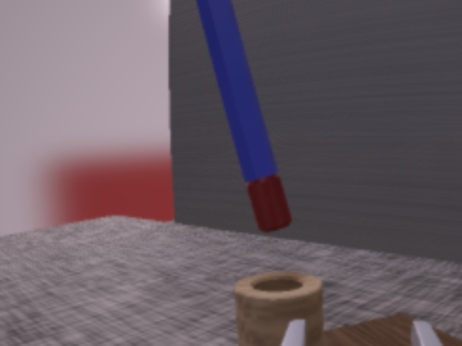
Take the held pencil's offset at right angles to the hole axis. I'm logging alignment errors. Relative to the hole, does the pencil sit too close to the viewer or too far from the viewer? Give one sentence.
It sits too far from the viewer.
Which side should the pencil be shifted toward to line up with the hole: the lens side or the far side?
the lens side
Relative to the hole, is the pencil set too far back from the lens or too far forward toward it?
Too far back from the lens, 3.1 mm.
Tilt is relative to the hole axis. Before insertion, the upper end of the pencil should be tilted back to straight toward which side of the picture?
Right
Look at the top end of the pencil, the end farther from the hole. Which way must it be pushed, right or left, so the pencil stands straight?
Right
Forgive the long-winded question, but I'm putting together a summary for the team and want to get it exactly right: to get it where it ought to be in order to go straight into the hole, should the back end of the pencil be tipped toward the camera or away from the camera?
Toward
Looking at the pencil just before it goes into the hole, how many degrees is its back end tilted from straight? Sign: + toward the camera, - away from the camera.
-3°
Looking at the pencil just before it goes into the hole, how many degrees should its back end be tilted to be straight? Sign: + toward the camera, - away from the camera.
+3°
